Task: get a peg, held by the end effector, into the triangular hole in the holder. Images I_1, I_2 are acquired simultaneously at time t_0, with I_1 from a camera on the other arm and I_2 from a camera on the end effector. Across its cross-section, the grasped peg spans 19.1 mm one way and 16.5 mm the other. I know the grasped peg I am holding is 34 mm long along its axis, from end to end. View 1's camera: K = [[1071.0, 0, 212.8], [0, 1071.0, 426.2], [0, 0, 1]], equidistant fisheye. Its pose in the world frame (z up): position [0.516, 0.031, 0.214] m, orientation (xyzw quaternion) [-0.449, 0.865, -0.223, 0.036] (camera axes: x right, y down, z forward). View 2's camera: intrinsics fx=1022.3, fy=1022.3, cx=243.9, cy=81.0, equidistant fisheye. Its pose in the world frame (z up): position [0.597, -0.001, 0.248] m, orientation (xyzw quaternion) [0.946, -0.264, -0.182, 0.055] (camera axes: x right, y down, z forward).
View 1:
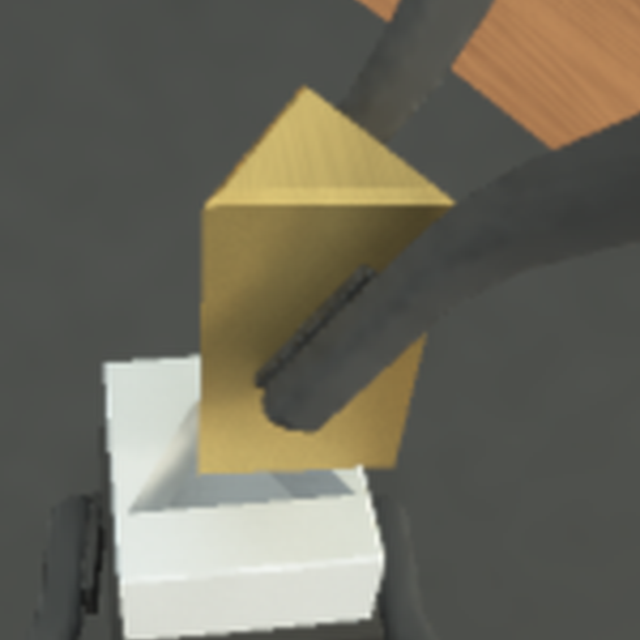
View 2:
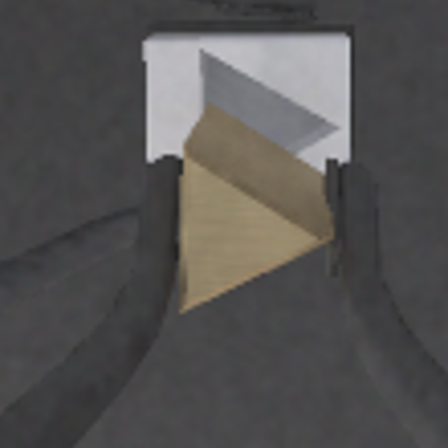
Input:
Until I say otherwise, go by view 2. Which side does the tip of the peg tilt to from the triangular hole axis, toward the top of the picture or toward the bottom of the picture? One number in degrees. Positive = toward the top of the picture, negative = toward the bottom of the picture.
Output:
0.4
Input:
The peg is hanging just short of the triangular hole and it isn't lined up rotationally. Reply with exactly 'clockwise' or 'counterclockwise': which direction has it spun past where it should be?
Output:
clockwise
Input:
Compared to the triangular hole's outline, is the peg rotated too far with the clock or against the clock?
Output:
with
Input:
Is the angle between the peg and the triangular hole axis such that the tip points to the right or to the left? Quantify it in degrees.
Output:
right, 1.4°
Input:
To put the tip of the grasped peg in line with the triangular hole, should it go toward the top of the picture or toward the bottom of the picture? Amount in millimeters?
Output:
up, 5.5 mm
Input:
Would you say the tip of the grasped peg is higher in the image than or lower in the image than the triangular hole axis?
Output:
lower
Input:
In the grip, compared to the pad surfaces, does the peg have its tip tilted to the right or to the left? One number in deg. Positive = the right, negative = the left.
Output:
2.6
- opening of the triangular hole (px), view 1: (234, 452)
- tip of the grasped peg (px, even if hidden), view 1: (289, 432)
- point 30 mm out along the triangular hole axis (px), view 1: (245, 216)
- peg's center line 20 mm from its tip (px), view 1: (307, 284)
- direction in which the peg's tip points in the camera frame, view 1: [-0.02, 0.64, 0.77]
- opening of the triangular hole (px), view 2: (247, 128)
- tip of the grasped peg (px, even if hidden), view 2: (247, 170)
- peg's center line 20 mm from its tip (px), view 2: (239, 204)
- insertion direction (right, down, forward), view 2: [0.03, -0.11, 0.99]
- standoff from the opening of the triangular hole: 2.6 mm
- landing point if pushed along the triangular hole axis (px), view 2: (248, 166)
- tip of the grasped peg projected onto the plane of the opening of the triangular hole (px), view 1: (288, 448)
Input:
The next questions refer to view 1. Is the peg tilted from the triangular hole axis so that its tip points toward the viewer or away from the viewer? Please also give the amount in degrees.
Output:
away, 1.3°
